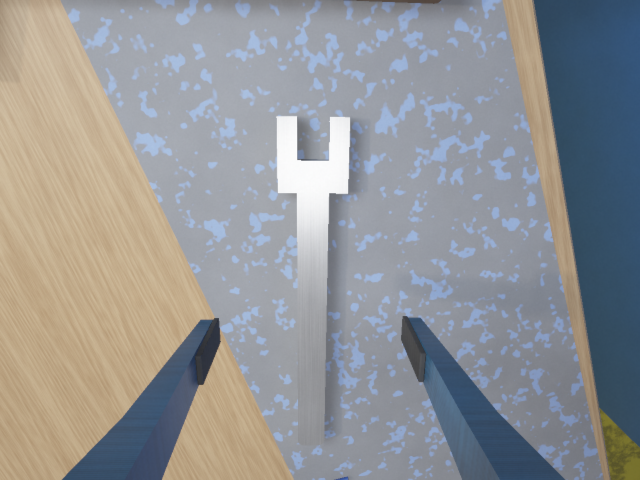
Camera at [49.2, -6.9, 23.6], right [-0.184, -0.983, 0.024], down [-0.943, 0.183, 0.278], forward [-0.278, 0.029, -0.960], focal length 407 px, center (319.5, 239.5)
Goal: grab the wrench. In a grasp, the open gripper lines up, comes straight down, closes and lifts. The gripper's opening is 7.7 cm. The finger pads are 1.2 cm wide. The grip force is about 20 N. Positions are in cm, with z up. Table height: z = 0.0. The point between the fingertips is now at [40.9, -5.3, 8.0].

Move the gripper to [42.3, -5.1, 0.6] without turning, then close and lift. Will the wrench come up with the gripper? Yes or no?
Yes

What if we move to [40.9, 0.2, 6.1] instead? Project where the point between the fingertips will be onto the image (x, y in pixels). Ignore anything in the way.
[196, 329]

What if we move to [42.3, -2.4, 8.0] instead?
[237, 311]

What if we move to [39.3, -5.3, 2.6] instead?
[316, 307]

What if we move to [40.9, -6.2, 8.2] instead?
[331, 327]
